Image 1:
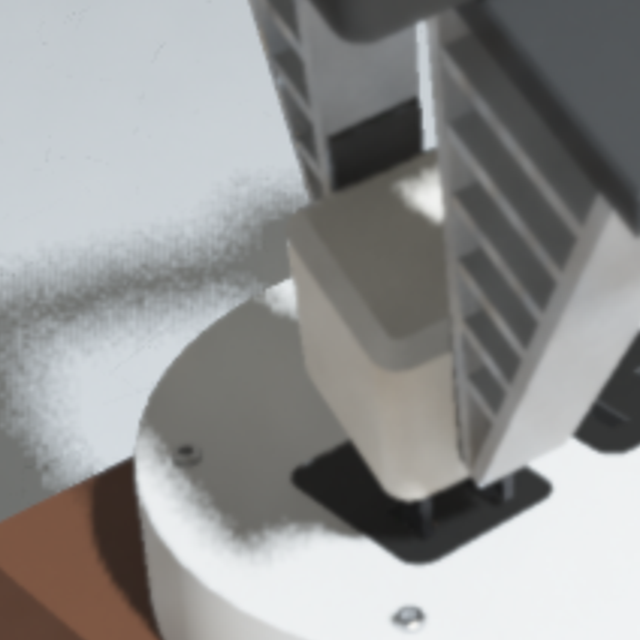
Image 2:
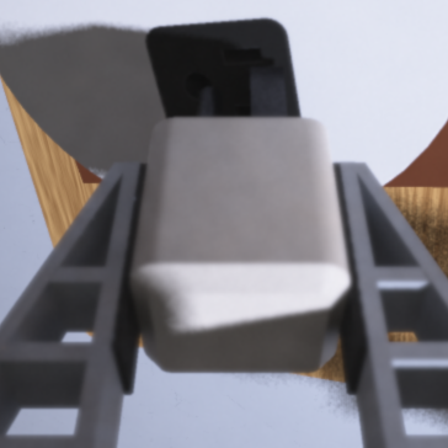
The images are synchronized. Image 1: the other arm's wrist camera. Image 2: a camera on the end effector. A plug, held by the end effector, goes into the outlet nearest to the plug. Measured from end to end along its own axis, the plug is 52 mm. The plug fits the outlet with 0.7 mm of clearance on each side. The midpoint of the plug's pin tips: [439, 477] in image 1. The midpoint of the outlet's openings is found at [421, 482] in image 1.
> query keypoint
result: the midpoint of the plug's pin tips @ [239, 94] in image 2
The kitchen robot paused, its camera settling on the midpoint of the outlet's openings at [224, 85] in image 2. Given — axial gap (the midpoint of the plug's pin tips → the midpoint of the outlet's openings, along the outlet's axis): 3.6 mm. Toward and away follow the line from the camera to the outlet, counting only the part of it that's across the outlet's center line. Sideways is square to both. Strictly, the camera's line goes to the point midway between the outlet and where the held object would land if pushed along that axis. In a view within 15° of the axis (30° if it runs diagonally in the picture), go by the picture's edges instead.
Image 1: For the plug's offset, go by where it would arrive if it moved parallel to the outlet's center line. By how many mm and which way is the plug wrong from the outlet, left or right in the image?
3 mm right

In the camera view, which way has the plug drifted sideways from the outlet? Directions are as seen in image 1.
To the right

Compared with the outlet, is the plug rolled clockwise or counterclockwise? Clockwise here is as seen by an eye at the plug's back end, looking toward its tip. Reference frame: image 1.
Clockwise

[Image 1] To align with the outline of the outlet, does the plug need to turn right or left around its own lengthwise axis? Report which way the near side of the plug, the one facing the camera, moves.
Right

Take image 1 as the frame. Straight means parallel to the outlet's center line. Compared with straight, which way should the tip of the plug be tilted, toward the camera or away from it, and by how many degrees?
Toward the camera, 19°

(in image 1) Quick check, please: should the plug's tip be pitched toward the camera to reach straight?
Yes

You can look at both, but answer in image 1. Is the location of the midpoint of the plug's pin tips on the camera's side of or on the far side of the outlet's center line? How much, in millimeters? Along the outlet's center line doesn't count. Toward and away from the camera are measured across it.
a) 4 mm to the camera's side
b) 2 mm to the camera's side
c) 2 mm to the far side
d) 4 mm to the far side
a

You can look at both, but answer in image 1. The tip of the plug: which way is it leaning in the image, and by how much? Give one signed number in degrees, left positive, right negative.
-2°
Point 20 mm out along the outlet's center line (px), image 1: [417, 367]
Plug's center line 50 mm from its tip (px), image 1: [423, 253]
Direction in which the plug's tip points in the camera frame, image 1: [0.07, 0.50, 0.86]
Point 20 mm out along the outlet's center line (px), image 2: [190, 136]
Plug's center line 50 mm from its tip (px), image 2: [239, 320]
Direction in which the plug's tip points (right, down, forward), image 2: [0.00, -0.67, 0.74]
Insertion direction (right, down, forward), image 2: [0.28, -0.50, 0.82]
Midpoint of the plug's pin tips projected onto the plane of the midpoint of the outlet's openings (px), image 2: [244, 86]
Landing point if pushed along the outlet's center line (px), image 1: [440, 497]
